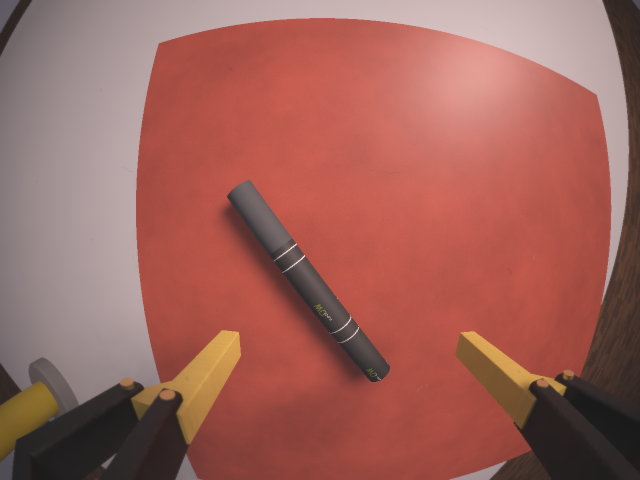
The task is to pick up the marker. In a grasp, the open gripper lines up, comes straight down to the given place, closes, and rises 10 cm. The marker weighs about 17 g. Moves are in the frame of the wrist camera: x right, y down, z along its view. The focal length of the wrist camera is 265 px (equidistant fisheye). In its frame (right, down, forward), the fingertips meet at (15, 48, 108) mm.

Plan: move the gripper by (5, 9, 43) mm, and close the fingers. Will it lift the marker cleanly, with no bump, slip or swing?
Yes
